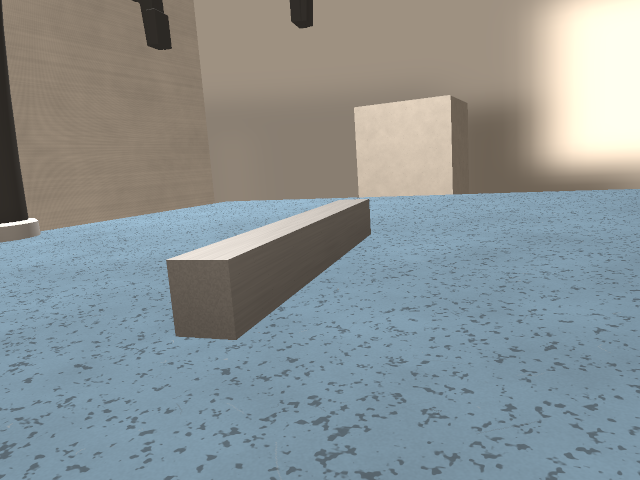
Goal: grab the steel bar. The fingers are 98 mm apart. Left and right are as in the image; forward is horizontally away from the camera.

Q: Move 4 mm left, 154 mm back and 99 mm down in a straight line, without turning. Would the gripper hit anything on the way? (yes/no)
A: no
